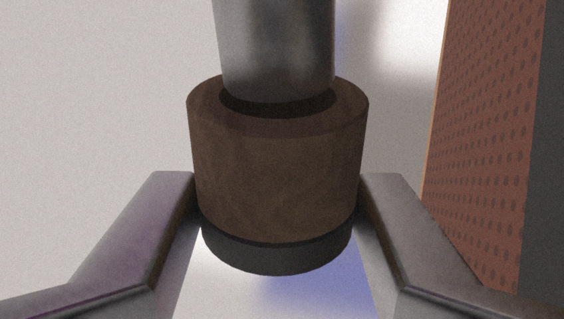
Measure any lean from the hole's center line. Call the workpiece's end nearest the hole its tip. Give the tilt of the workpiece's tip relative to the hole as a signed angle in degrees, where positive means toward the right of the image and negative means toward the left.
+4°
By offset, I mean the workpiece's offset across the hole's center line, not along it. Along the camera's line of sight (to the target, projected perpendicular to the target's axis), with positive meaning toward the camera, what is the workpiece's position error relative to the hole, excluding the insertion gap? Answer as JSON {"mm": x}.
{"mm": -3.0}
